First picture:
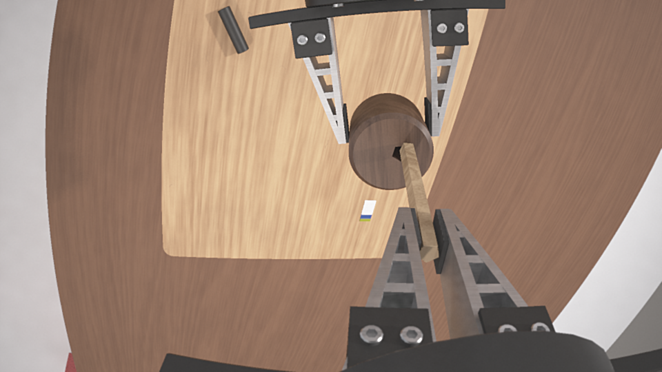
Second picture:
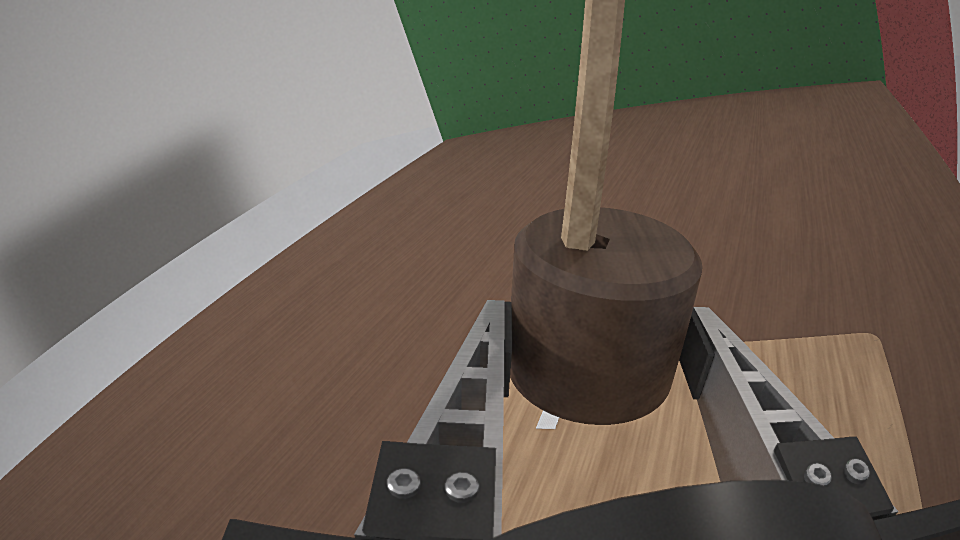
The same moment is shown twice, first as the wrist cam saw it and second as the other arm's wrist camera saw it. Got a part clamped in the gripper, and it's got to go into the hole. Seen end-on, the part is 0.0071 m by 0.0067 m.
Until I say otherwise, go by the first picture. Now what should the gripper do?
Turn the part 8° counterclockwise, as seen from its rear end. Move the part 3.5 mm left and 1.4 mm away from the camera. Then guide it straight in.
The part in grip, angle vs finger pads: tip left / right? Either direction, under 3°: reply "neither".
neither
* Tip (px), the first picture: (407, 148)
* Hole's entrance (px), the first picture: (400, 153)
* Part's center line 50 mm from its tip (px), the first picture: (420, 209)
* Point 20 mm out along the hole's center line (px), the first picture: (405, 173)
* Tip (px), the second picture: (577, 243)
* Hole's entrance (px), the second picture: (591, 240)
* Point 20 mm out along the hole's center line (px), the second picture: (602, 148)
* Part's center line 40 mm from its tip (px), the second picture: (601, 45)
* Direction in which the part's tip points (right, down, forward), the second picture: [-0.04, 0.87, 0.49]
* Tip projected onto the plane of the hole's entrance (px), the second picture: (577, 244)
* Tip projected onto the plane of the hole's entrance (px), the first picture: (407, 148)
